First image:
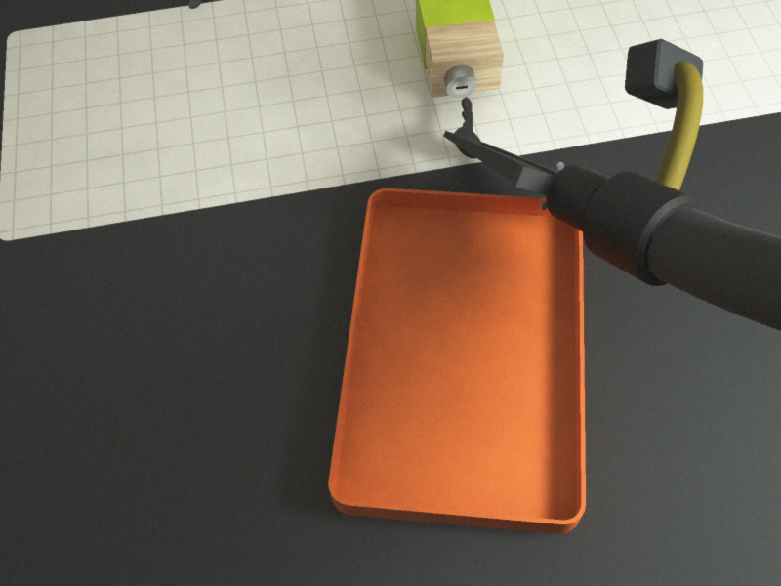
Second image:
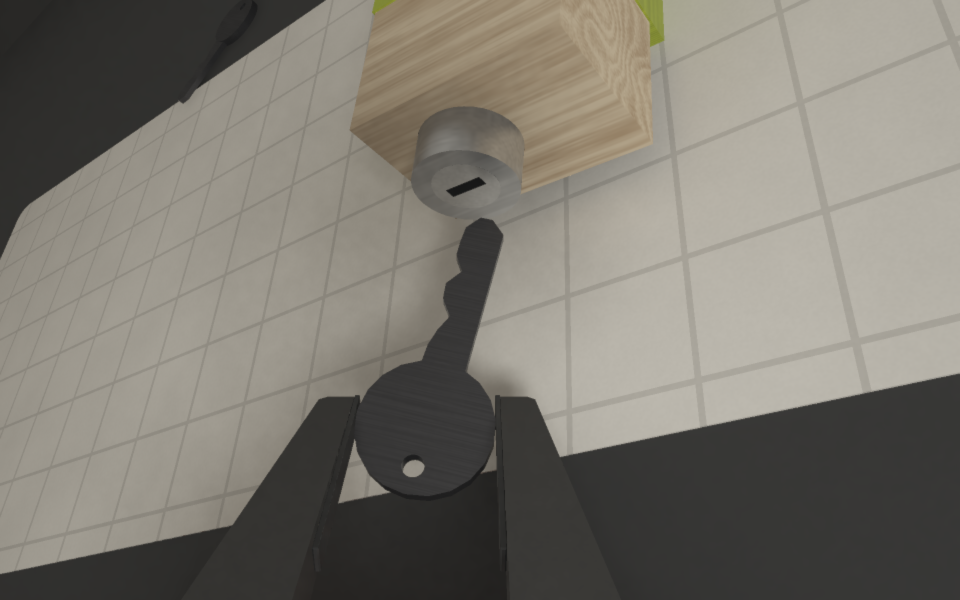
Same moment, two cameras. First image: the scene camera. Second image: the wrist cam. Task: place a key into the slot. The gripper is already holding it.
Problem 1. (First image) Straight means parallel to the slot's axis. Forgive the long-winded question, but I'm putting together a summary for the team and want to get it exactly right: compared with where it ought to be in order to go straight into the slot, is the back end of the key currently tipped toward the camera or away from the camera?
Toward
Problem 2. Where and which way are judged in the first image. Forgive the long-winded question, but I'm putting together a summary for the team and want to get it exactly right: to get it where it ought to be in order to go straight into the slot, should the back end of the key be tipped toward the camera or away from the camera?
Away
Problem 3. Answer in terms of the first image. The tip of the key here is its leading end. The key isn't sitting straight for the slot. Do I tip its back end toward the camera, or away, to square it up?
Away
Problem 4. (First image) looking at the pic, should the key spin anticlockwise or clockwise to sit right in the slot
anticlockwise
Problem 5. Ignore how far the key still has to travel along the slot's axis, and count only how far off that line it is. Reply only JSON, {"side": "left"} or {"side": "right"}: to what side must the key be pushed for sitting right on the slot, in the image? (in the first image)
{"side": "left"}
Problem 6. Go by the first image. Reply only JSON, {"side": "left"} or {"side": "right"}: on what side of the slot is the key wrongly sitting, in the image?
{"side": "right"}
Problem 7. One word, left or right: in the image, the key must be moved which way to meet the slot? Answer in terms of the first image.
left
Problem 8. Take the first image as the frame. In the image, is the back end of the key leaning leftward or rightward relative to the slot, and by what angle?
Leftward, 8°
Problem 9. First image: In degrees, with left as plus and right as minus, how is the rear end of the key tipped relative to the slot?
+8°
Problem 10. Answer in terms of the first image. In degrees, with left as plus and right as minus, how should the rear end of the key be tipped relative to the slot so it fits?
-8°
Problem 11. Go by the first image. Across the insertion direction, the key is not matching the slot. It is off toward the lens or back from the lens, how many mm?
Back from the lens, 5 mm.
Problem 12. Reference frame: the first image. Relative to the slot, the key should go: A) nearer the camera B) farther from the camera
A
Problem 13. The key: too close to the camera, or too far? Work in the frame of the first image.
Too far
